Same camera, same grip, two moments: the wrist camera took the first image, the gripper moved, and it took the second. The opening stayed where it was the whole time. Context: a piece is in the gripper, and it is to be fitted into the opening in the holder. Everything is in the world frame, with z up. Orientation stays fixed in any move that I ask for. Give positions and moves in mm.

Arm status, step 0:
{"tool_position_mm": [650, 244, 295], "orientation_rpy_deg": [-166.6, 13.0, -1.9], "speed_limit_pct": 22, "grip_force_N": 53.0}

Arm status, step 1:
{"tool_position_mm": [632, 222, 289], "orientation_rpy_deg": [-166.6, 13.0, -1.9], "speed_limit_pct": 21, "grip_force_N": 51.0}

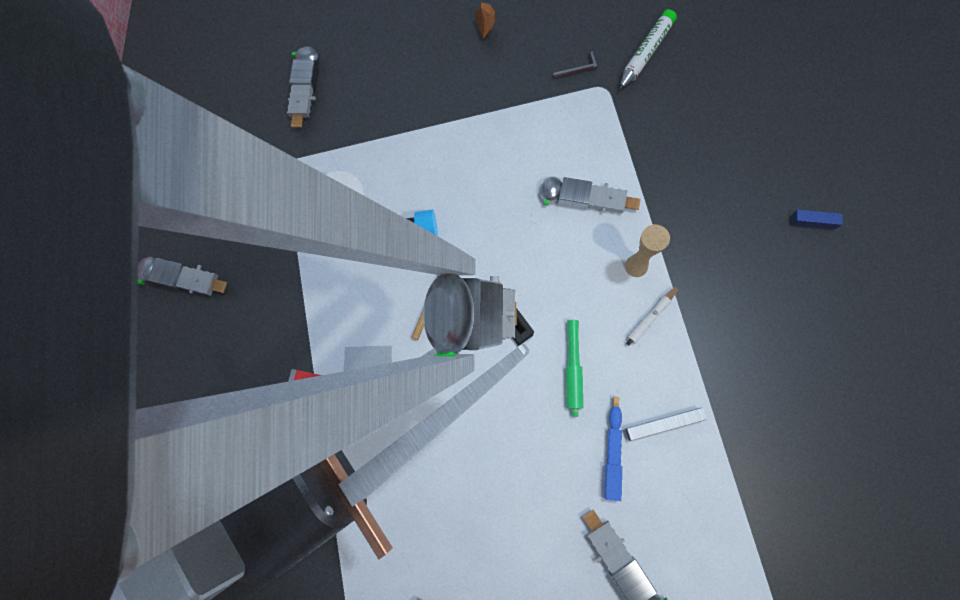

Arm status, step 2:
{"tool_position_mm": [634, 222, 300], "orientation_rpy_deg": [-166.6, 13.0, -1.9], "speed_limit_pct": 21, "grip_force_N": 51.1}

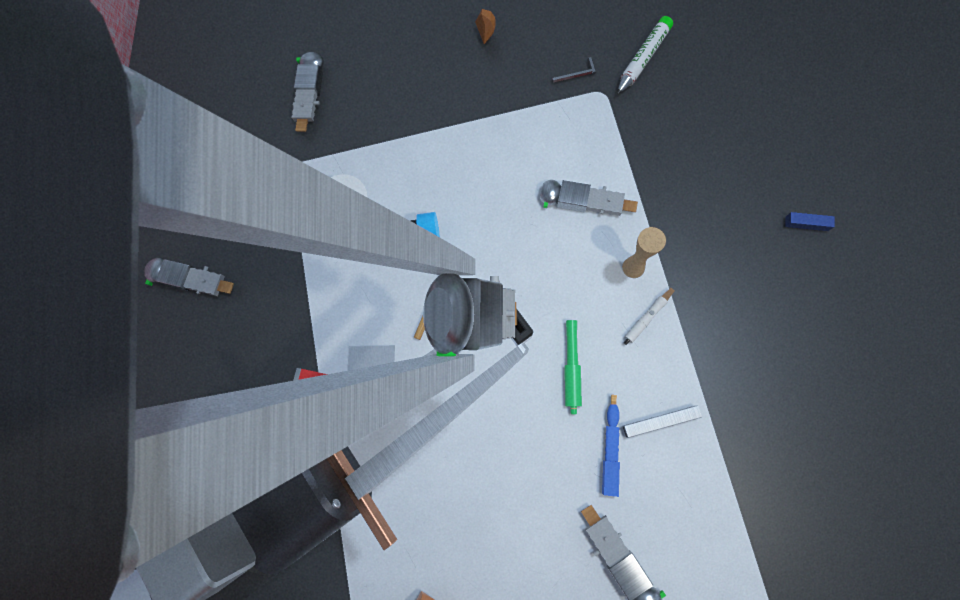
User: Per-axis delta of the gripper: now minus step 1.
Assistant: [2, 0, 11]

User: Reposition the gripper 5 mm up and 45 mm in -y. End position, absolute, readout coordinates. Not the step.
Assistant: [634, 177, 305]
